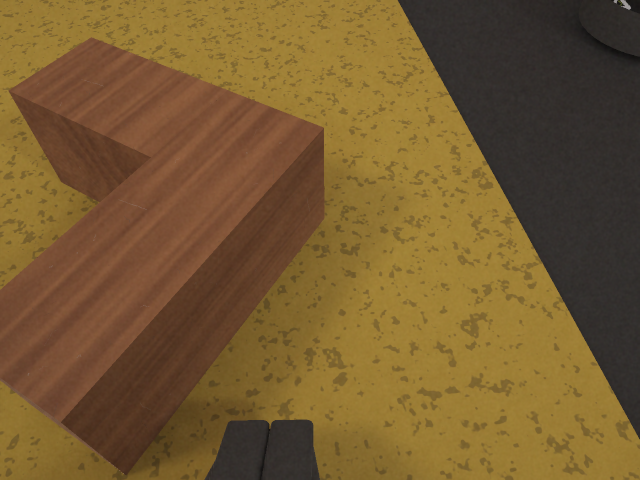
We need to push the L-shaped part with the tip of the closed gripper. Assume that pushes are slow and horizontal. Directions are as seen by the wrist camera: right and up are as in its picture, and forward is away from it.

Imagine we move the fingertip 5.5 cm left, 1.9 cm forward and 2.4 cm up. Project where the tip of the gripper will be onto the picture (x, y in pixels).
(33, 303)

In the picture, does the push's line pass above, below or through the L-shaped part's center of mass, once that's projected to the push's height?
Below it

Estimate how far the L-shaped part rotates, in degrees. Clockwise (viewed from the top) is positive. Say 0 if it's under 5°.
40

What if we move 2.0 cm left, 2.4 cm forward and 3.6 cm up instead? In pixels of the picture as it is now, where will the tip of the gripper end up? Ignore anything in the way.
(193, 248)

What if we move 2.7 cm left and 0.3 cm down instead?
(125, 460)

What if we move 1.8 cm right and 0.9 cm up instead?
(365, 395)

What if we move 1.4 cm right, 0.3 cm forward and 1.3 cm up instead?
(344, 371)

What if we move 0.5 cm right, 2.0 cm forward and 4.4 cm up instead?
(302, 213)
